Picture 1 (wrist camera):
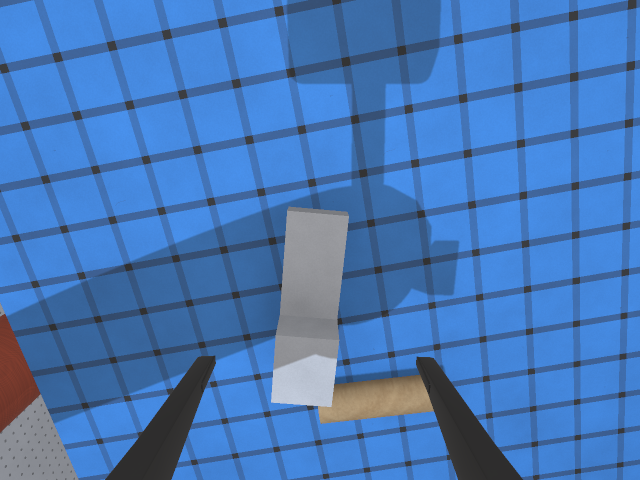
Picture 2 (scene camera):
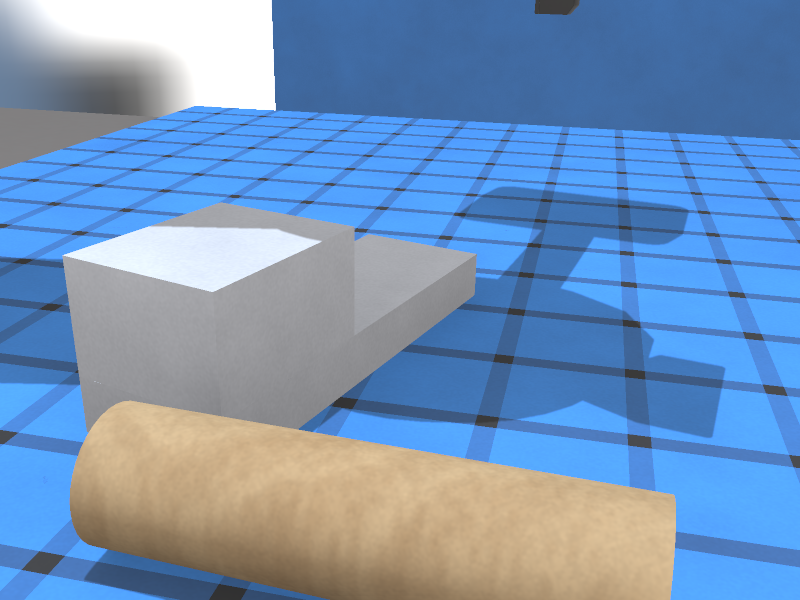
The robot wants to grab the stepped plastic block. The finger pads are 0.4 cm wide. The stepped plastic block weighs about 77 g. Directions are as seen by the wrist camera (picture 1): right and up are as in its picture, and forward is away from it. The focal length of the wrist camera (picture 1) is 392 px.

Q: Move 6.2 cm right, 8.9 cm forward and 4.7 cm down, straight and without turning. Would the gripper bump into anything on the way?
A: Yes.
